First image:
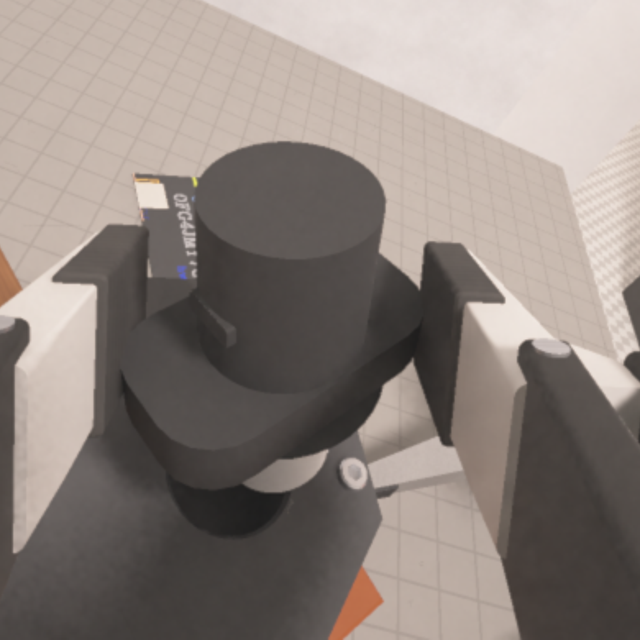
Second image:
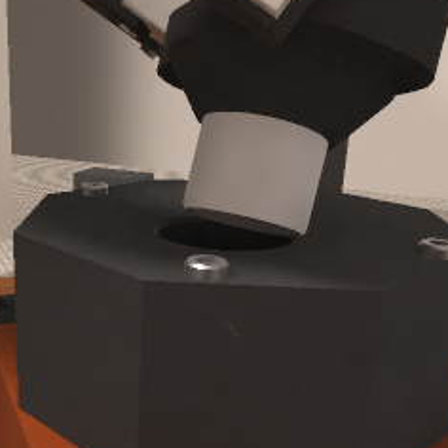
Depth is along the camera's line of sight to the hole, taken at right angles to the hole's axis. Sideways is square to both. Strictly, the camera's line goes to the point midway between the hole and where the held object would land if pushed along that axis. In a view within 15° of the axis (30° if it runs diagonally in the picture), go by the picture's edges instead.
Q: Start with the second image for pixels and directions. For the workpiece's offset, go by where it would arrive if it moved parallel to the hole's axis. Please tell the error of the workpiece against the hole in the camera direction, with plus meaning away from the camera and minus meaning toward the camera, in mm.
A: -8.4 mm
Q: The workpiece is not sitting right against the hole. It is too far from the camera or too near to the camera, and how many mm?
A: Too near to the camera, by 8.4 mm.
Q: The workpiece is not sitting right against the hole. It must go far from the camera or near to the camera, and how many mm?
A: Far from the camera, by 8.4 mm.
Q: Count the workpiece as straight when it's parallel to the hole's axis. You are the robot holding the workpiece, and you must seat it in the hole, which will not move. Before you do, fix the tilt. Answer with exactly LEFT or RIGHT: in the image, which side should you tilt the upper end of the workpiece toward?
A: LEFT
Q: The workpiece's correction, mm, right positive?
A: -3.1 mm
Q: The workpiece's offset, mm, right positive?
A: 3.1 mm
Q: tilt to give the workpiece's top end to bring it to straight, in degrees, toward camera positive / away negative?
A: +18.9°
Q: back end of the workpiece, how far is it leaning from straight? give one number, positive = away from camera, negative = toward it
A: +18.9°
